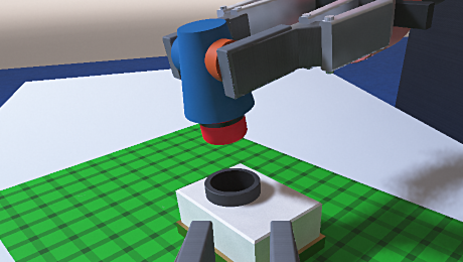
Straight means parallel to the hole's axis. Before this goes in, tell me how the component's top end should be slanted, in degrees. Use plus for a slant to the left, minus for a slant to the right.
-7°
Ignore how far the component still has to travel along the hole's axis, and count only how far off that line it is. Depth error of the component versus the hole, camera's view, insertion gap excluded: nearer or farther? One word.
farther
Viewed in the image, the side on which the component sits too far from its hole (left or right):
Left
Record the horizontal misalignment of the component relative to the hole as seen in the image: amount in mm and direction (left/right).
2 mm left
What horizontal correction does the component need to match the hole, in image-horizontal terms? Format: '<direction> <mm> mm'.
right 2 mm
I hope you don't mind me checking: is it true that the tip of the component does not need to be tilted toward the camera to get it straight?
No
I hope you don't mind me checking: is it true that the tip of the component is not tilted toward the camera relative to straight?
Yes
